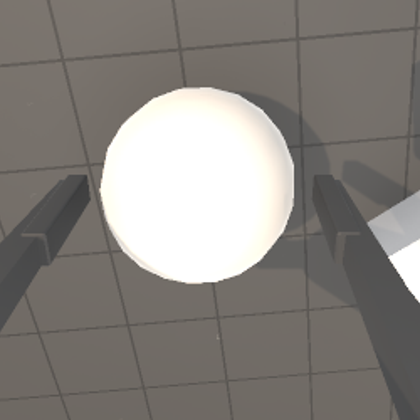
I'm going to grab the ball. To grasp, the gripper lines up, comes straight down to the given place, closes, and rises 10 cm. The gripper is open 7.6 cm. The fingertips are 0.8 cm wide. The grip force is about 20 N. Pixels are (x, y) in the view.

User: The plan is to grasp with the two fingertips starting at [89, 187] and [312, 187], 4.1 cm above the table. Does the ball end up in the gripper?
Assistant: Yes.
